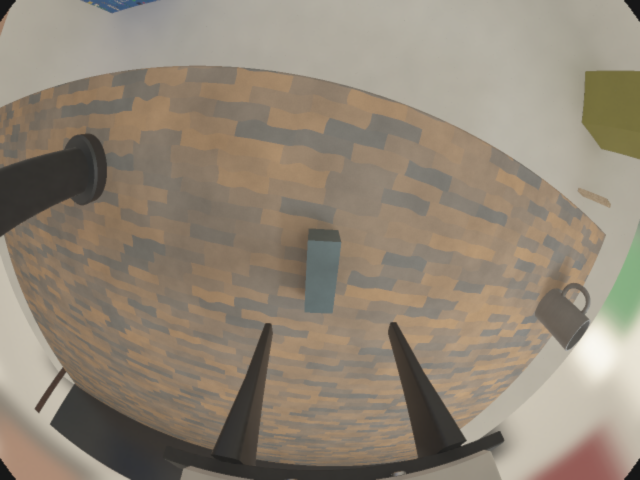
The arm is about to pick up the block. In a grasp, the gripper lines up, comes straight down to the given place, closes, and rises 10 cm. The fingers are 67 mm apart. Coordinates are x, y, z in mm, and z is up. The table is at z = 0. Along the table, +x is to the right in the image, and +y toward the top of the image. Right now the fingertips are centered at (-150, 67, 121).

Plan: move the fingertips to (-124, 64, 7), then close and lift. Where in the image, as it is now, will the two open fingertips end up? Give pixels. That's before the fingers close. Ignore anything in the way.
(316, 247) and (383, 247)

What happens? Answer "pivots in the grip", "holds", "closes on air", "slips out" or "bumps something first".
bumps something first
